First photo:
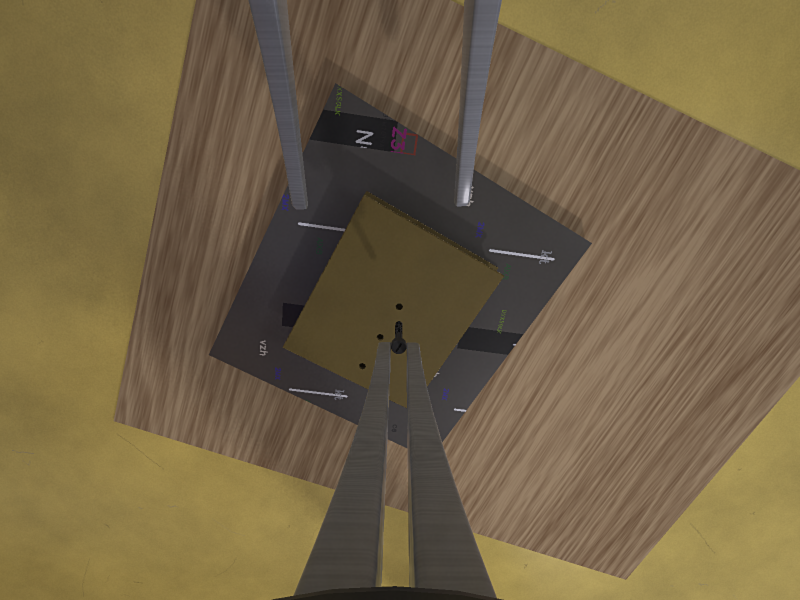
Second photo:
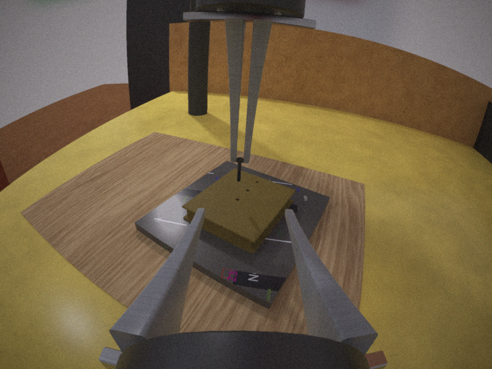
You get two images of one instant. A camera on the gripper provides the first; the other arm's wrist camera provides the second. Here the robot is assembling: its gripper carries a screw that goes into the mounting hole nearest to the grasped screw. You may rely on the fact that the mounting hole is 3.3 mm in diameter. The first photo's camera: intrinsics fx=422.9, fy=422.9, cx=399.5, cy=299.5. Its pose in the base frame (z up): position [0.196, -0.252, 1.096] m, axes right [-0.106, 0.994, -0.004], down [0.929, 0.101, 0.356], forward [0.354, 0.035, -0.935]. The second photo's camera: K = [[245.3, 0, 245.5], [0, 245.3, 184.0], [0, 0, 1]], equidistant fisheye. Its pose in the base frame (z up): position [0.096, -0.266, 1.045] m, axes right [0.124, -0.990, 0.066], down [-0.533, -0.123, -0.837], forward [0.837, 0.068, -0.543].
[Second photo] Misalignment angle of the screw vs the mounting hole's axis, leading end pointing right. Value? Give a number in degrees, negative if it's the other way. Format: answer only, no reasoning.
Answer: 0
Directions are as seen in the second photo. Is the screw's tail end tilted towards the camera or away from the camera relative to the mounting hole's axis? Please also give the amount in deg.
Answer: 0°
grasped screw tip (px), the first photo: [398, 324]
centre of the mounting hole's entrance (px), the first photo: [399, 306]
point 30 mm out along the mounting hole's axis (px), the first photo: [398, 335]
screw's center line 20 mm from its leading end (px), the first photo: [398, 346]
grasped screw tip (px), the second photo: [238, 180]
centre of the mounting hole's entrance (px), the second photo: [237, 199]
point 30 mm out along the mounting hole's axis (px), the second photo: [239, 169]
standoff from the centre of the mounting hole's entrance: 0.019 m
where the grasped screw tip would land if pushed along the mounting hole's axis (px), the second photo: [237, 199]
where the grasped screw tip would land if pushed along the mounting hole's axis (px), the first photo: [399, 306]
